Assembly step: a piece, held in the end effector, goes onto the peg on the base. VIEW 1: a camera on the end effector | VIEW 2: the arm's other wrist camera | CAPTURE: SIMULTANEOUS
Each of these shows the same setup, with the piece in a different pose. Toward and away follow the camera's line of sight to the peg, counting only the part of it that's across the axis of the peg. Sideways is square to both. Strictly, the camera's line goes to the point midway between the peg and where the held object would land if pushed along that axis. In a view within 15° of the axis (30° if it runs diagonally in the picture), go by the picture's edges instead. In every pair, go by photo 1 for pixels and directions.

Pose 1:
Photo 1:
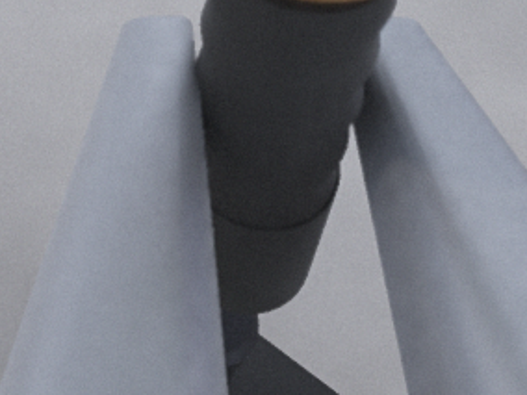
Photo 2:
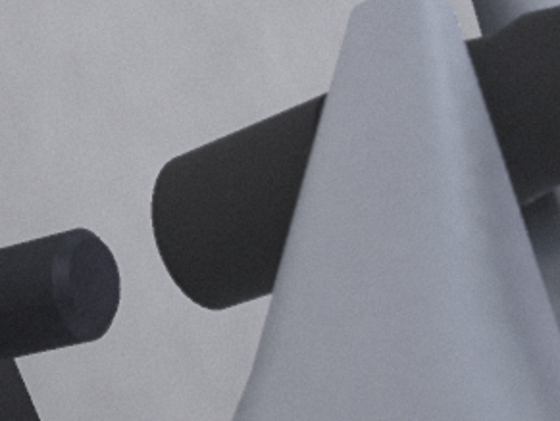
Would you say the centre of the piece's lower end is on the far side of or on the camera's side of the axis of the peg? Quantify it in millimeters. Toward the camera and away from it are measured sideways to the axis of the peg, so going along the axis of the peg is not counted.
2 mm to the far side
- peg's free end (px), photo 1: (217,314)
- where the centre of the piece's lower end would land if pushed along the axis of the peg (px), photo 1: (214,292)

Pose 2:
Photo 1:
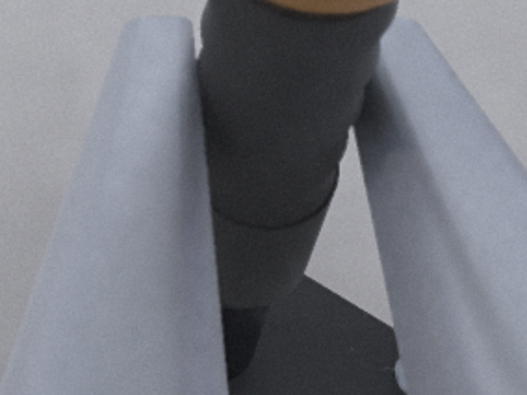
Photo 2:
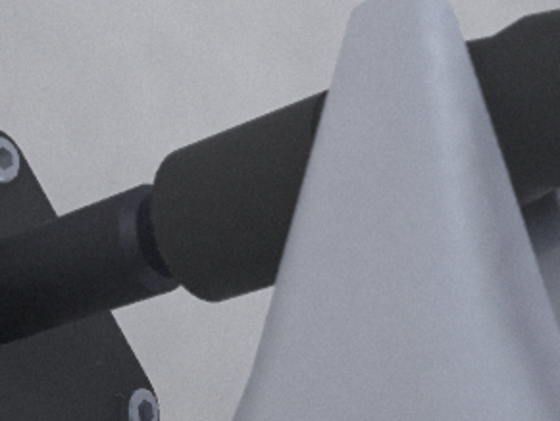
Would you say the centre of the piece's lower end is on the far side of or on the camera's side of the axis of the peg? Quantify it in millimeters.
0 mm
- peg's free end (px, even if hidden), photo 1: (233,257)
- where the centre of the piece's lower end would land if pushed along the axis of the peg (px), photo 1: (236,257)

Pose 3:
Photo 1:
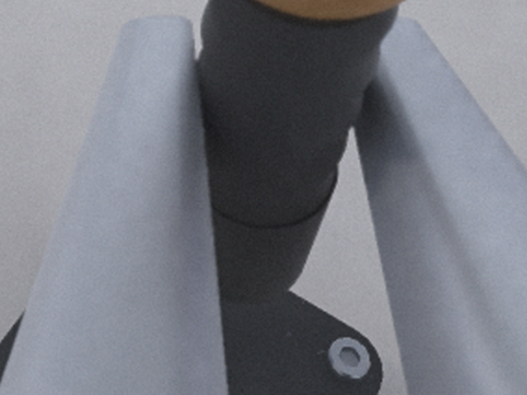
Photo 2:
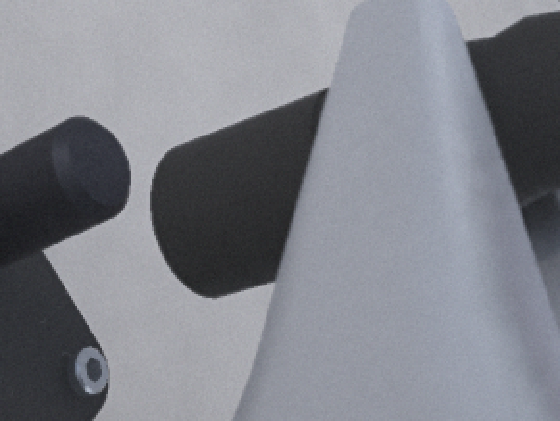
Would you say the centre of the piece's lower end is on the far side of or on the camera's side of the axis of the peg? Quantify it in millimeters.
4 mm to the camera's side
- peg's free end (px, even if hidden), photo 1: (163,227)
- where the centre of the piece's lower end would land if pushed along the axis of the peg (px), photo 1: (234,265)

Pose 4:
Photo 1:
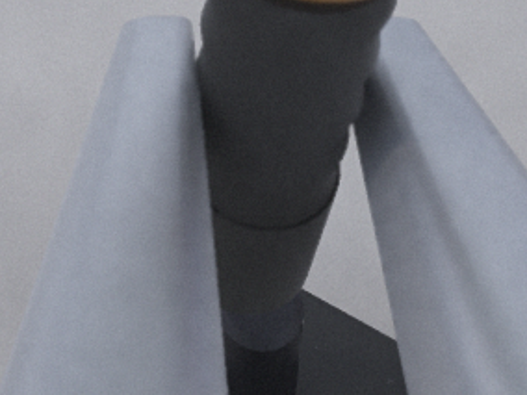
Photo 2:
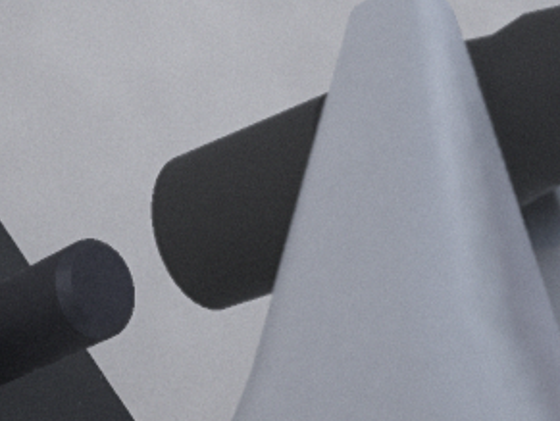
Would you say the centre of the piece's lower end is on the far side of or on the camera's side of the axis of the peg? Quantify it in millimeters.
1 mm to the camera's side
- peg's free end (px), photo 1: (259,302)
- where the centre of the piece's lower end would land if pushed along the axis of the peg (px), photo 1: (242,312)

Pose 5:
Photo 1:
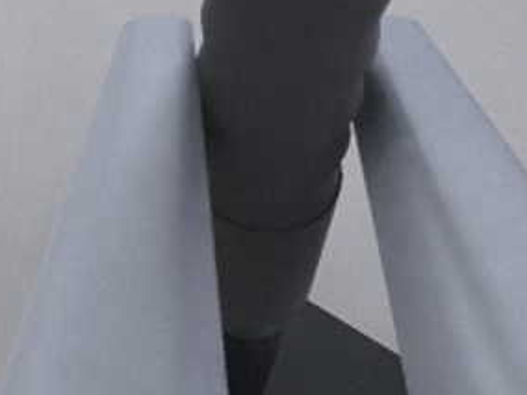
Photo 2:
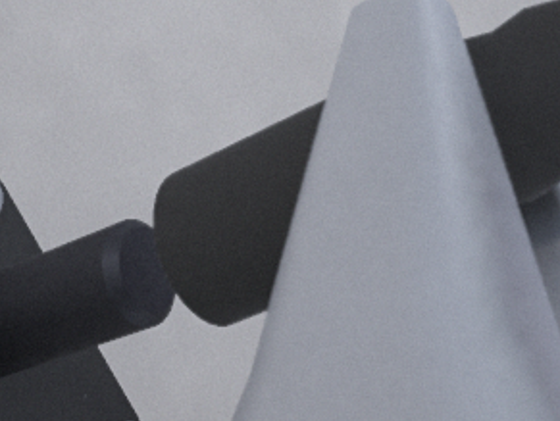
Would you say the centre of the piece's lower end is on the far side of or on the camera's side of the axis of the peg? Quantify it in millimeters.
1 mm to the camera's side
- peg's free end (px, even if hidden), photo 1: (247,287)
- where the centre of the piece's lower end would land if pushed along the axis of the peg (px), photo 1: (235,294)

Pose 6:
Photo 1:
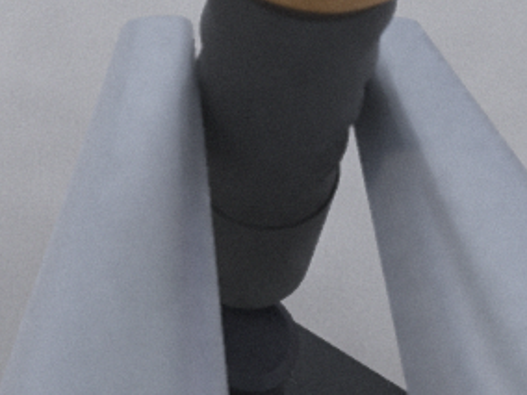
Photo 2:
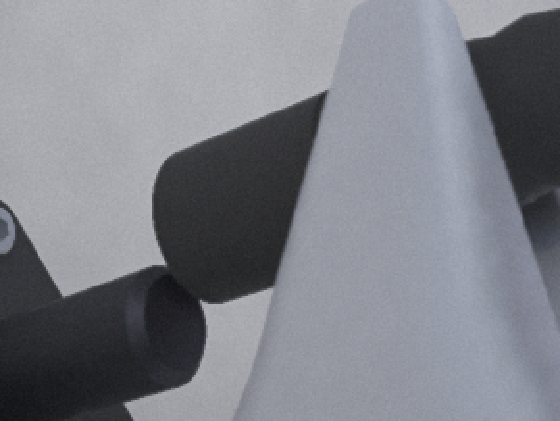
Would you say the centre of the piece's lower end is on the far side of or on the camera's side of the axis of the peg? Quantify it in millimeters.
10 mm to the far side
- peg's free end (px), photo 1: (248,332)
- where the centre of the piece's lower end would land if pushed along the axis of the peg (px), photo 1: (240,249)
